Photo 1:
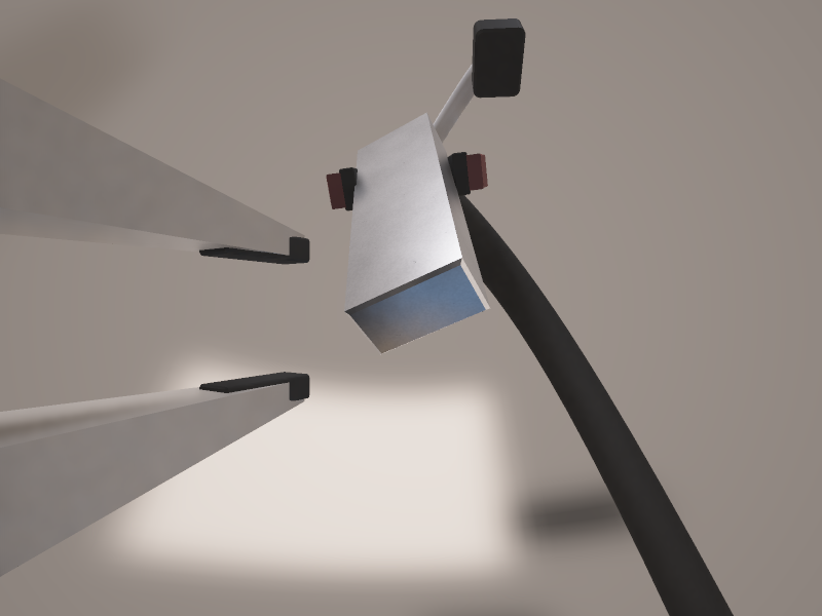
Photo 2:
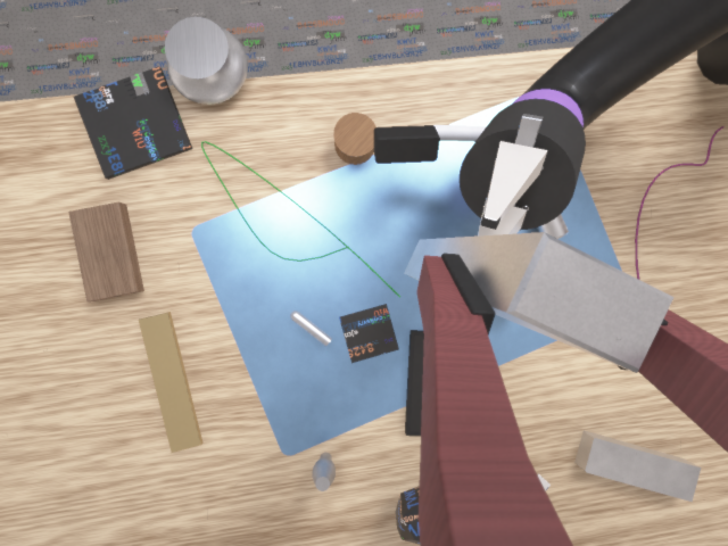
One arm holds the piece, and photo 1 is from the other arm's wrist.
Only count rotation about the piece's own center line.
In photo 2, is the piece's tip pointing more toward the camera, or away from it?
Away
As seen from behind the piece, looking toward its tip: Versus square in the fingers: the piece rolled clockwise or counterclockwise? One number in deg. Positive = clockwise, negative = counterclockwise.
21
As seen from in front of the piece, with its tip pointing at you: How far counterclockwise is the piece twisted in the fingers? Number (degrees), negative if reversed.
21
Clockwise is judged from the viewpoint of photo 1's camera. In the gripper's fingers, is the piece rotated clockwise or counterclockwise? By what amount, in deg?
21 degrees counterclockwise
